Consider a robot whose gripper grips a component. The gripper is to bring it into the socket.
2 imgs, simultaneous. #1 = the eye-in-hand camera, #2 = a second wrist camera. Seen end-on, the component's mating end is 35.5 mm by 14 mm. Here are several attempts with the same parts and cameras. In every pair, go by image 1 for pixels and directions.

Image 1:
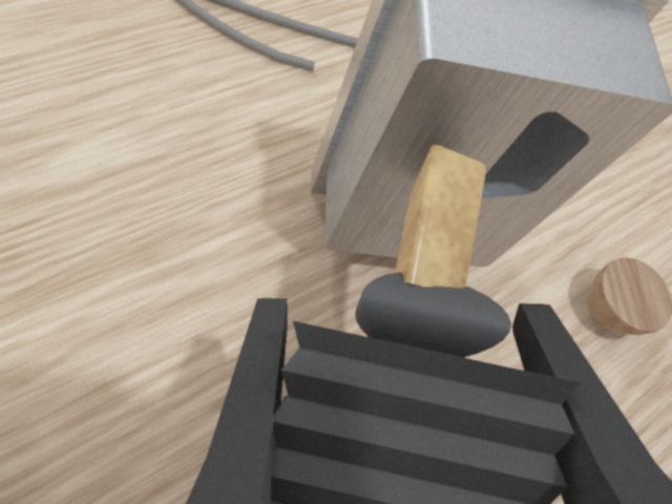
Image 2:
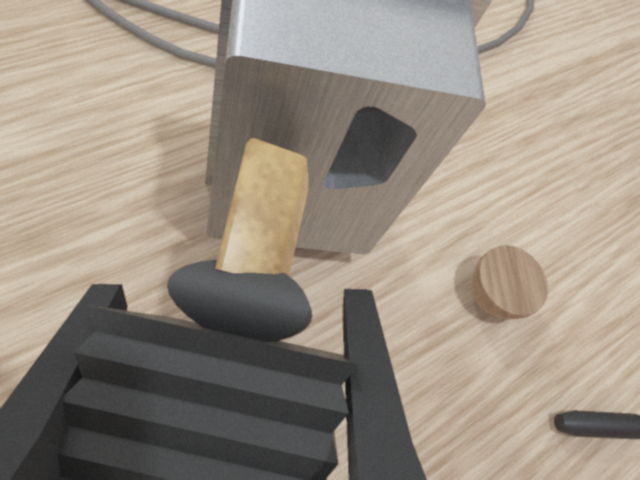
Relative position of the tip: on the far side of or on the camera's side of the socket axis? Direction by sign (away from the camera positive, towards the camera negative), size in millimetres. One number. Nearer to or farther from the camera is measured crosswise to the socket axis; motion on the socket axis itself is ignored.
-12.7

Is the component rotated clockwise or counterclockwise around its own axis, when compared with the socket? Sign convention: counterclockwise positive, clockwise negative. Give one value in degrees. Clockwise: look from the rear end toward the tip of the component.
+12

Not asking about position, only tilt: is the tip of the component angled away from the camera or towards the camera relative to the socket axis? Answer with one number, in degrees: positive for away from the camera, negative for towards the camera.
-11
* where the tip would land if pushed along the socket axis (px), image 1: (445, 149)

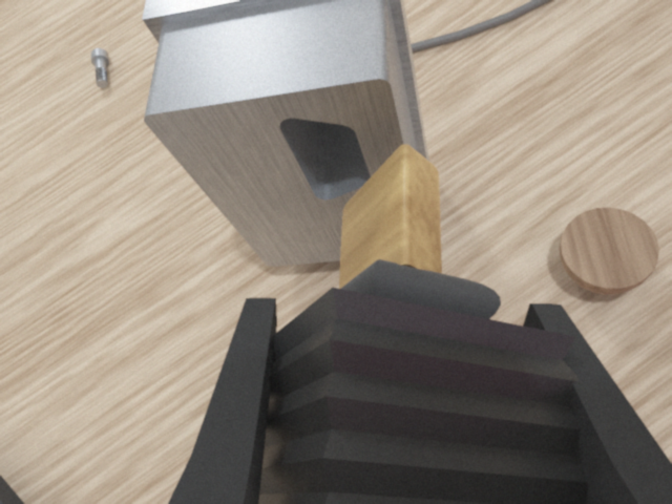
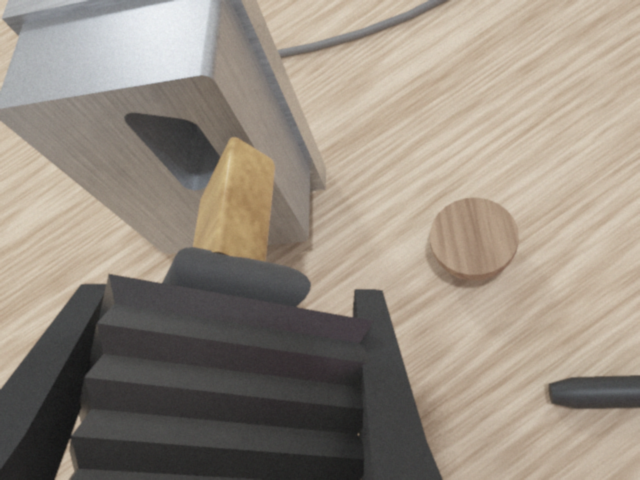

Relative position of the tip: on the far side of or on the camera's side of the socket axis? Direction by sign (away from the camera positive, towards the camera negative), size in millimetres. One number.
-2.4

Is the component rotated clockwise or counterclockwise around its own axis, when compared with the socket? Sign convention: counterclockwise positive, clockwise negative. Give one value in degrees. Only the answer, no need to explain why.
-37

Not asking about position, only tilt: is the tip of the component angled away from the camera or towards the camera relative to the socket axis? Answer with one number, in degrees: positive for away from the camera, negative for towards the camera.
0
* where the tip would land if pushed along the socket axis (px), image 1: (392, 154)

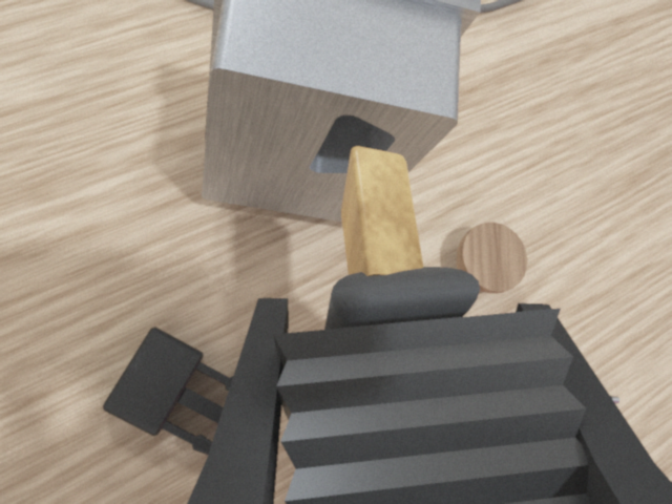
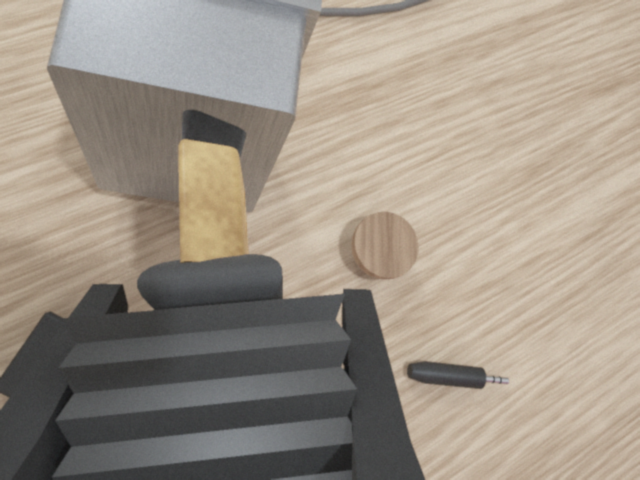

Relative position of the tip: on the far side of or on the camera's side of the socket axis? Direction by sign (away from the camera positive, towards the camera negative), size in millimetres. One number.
-14.9

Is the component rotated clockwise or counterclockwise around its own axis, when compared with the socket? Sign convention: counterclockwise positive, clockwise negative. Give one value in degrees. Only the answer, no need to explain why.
+11

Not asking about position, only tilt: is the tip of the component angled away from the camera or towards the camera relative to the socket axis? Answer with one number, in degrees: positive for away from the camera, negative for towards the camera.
+5
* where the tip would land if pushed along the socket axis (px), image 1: (375, 128)

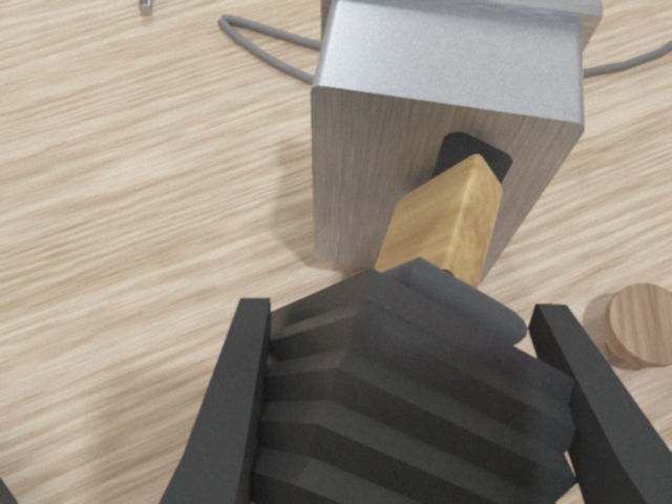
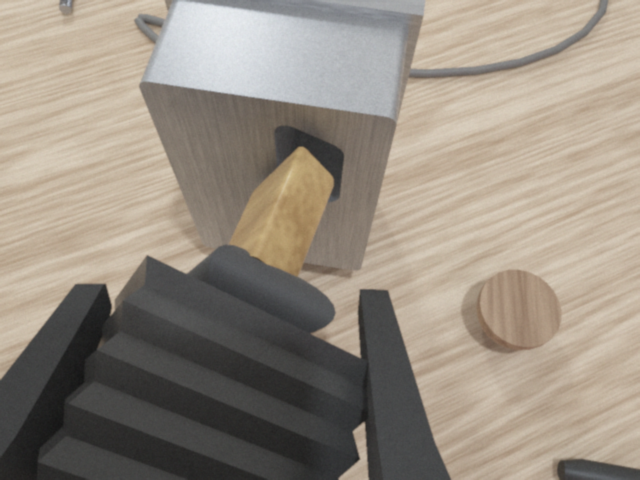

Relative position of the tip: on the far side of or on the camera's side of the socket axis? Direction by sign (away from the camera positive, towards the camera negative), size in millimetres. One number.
-1.5

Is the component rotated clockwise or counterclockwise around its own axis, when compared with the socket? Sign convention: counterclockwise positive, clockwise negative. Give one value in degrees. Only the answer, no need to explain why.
-26
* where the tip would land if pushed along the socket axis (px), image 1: (455, 177)

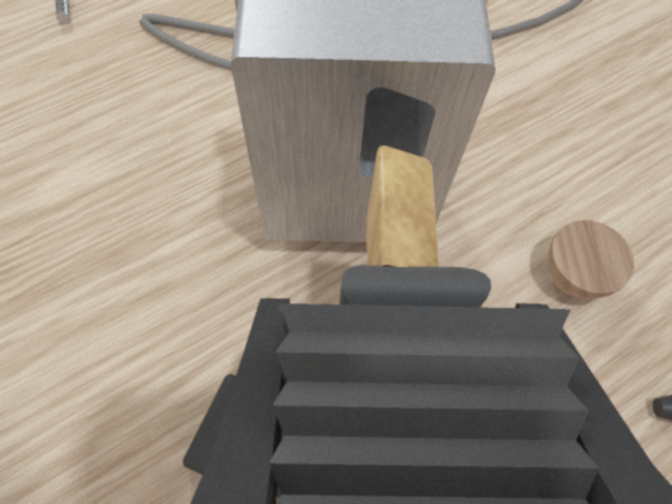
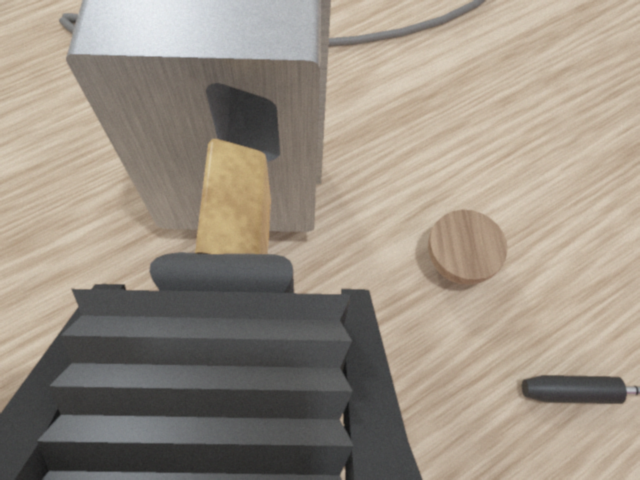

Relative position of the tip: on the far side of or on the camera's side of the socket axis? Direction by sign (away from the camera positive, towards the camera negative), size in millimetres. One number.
-0.3

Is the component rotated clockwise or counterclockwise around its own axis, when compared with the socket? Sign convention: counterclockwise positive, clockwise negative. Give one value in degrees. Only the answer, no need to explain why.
0

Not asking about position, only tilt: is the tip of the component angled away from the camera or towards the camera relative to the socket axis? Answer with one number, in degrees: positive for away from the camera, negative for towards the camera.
0
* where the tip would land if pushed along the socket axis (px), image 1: (396, 137)
